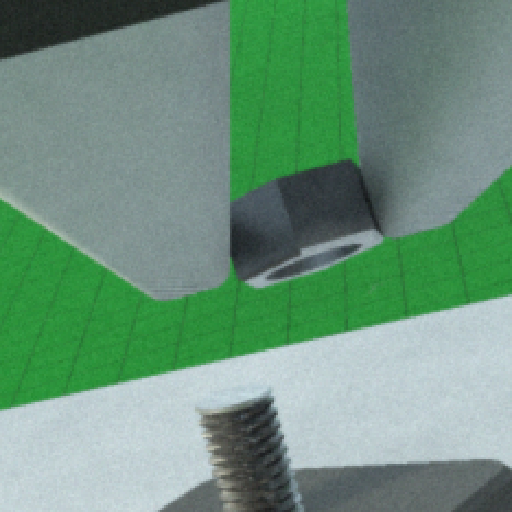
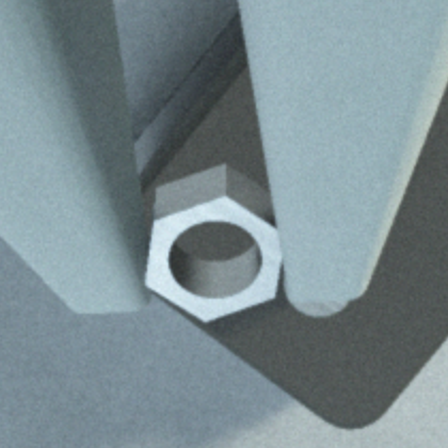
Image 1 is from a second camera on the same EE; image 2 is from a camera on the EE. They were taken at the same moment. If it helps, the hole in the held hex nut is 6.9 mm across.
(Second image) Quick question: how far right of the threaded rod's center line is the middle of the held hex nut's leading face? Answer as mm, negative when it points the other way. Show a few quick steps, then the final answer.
Leading end at (215, 223), threaded rod at (319, 283)
Gap along the axis ≈ 9.1 mm
Pushed straight on, it lands at (225, 197)
Its miss has a component of 91.3 px left
Scale that way ≈ 12.37 px/mm
Offset = 91.3 / 12.37 = 7.4 mm
Answer: -7.4
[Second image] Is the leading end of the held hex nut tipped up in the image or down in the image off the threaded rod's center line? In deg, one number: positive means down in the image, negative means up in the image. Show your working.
Leading end at (215, 223)
10 mm back along its center line: (214, 297)
If it were straight, that would be at (203, 257)
The difference has a component of 42.0 px down in the image
At about 13.55 px/mm, that's 42.0 / 13.55 = 3.1 mm
Its tail end leans asin(3.1 / 10) = 18° that way, so its leading end points up in the image
Answer: -18
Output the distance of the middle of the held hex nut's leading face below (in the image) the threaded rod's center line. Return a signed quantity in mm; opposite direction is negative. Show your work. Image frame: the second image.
Leading end at (215, 223), threaded rod at (319, 283)
Gap along the axis ≈ 9.1 mm
Pushed straight on, it lands at (225, 197)
Its miss has a component of 88.6 px up in the image
Scale that way ≈ 11.91 px/mm
Offset = 88.6 / 11.91 = 7.4 mm
Answer: -7.4
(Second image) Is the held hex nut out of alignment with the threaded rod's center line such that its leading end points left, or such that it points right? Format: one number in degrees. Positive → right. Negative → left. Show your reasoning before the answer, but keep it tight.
Leading end at (215, 223)
10 mm back along its center line: (214, 297)
If it were straight, that would be at (203, 257)
The difference has a component of 9.0 px right
At about 14.17 px/mm, that's 9.0 / 14.17 = 0.6 mm
Its tail end leans asin(0.6 / 10) = 3° that way, so its leading end points left
Answer: -3
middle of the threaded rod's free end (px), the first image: (232, 395)
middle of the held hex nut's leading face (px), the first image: (313, 262)
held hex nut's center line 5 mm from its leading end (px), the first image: (289, 191)
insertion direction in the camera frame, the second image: [-0.09, -0.18, 0.98]
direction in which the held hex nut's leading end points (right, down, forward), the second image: [-0.15, -0.48, 0.87]
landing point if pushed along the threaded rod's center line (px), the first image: (345, 391)
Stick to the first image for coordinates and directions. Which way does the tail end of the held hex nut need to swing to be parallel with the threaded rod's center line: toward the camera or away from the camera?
toward
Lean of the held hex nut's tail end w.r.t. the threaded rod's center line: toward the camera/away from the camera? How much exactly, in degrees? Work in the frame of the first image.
away, 18°
